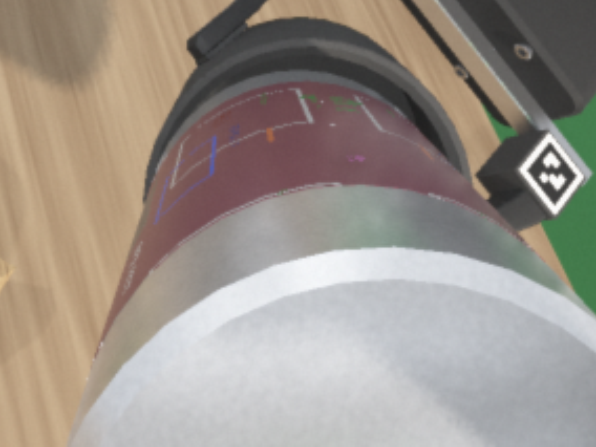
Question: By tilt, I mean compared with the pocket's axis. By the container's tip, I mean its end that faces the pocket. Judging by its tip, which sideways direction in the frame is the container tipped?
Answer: Left
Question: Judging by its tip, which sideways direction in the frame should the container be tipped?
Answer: Right
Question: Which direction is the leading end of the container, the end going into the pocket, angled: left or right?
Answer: left
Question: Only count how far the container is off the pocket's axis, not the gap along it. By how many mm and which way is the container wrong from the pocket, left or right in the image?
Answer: 2.8 mm left
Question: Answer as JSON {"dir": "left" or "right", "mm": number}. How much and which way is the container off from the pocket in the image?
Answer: {"dir": "left", "mm": 2.8}
